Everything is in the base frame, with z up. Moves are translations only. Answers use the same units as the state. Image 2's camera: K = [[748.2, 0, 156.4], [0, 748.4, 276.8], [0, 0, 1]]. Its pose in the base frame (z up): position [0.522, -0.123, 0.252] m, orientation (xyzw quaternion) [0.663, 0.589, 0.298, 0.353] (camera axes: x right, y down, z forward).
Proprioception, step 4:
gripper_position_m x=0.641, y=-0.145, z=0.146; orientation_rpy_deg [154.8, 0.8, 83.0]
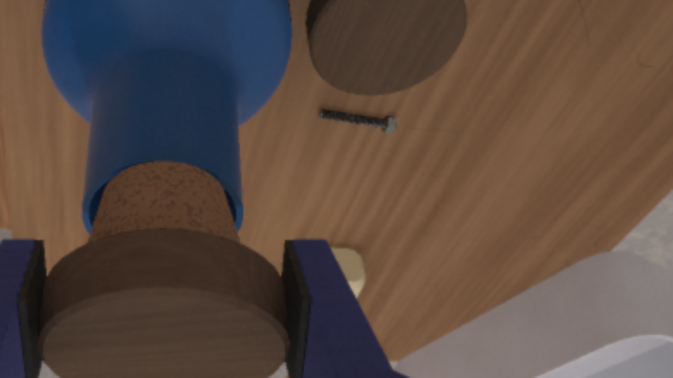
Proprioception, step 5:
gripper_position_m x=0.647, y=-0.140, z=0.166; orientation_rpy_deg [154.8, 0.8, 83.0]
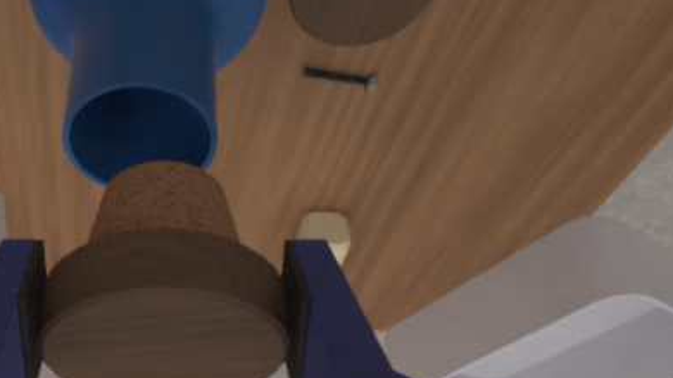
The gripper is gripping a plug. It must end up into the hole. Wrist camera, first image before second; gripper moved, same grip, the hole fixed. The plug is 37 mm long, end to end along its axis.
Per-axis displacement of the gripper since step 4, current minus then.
x=0.006, y=0.005, z=0.020
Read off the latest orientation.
[154.8, 0.8, 83.0]
